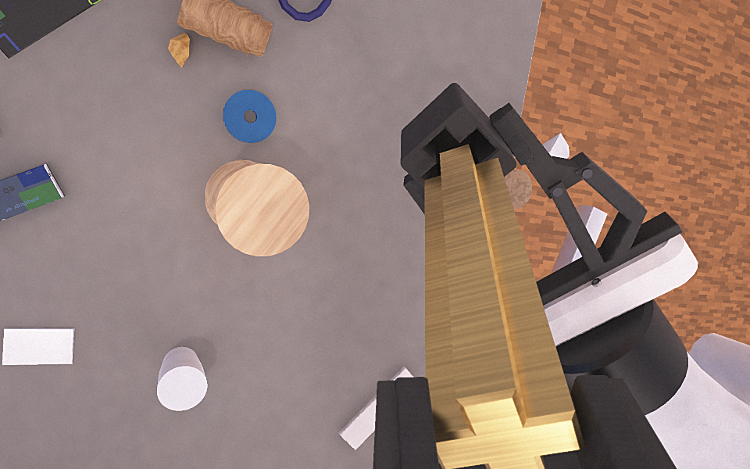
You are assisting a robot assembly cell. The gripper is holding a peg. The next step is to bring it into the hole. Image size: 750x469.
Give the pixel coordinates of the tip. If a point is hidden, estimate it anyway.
(464, 180)
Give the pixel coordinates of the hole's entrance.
(458, 164)
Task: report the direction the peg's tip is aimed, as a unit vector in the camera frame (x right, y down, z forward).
[0.08, -0.54, 0.84]
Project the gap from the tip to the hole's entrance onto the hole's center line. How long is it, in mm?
14 mm
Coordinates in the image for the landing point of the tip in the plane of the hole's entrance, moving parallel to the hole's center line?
(461, 167)
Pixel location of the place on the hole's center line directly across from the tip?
(461, 177)
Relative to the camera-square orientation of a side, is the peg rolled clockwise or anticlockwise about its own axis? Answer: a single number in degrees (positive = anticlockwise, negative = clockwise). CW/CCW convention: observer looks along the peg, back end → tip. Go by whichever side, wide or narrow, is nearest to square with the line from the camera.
8
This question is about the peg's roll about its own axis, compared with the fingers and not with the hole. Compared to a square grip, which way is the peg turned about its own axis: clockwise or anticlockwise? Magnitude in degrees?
Anticlockwise, 22 degrees
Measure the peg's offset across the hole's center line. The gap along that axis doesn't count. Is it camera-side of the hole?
No.
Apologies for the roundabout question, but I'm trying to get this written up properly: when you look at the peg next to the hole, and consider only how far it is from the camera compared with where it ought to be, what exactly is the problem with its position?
It's too far from the camera
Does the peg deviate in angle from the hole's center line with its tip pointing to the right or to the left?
Right
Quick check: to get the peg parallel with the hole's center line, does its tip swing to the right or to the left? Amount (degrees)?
Left, 2 degrees
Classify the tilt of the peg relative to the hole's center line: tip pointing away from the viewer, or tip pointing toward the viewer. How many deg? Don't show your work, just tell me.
Toward, 1 degree
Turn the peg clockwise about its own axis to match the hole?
No
